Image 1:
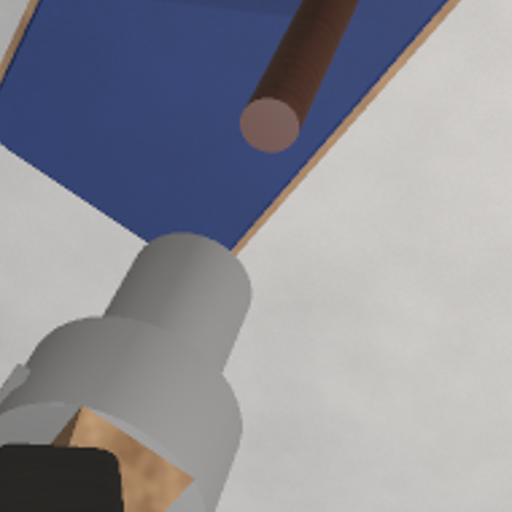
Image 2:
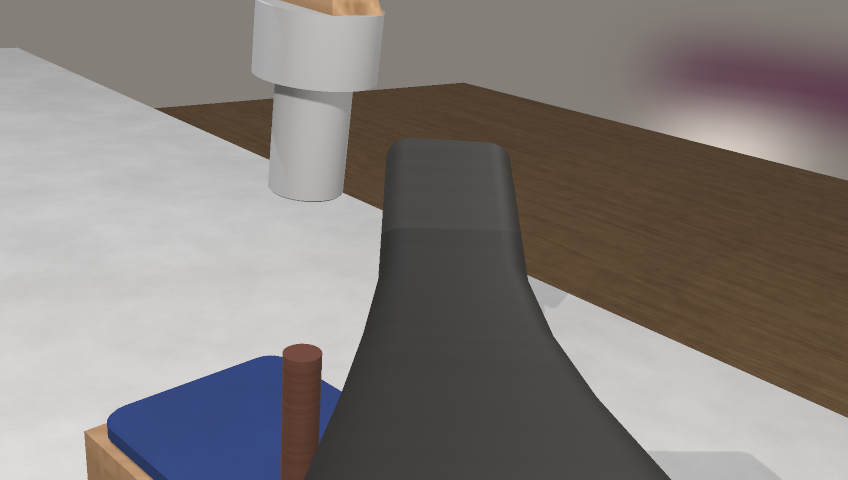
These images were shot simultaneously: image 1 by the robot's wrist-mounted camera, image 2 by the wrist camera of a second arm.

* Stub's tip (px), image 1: (269, 125)
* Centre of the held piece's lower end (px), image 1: (191, 285)
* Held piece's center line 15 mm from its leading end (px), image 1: (152, 363)
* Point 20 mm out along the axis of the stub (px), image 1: (229, 207)
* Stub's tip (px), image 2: (302, 352)
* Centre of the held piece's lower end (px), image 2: (305, 189)
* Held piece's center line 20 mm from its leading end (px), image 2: (313, 88)
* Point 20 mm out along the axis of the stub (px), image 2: (304, 264)
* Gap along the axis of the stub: 36.0 mm
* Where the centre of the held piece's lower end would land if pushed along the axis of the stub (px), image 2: (301, 352)
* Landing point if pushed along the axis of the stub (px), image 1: (269, 127)

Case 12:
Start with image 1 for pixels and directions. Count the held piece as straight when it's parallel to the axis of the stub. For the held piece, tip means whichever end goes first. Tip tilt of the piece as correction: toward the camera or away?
As correction, the tip should be tilted 4° toward the camera.

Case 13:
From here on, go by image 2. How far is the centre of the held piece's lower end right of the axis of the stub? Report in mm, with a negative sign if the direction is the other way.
-0.2

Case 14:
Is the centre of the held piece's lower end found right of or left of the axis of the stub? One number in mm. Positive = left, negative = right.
0.2

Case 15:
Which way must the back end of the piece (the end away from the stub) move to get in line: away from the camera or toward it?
Away from the camera

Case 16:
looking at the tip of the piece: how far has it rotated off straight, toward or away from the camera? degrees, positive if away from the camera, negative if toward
+3°

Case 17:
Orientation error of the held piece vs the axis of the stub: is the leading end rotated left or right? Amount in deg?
3° left

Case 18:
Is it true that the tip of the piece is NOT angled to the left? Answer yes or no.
no
